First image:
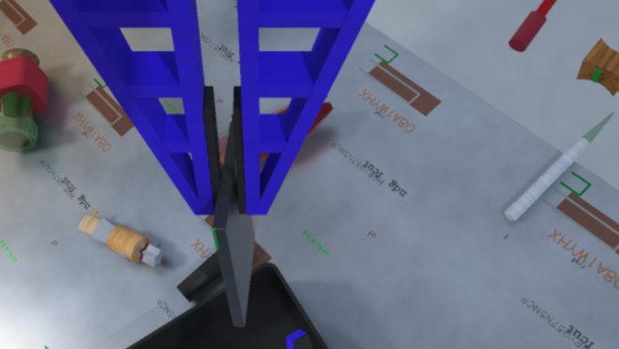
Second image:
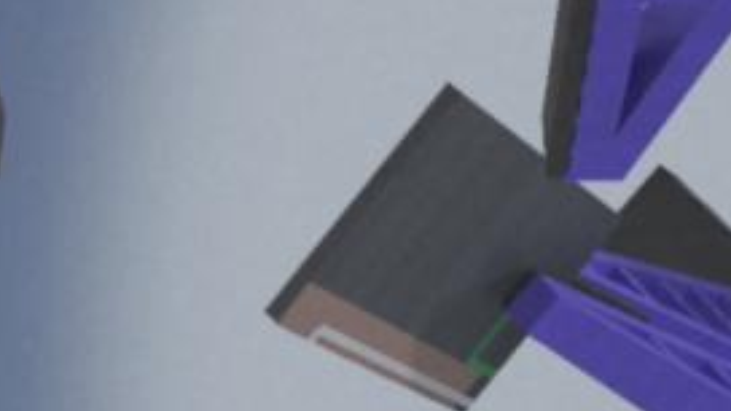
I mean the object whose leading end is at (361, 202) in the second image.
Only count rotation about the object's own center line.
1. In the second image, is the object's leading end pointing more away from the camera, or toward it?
toward

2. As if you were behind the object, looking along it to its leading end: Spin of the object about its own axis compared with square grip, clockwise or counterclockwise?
clockwise
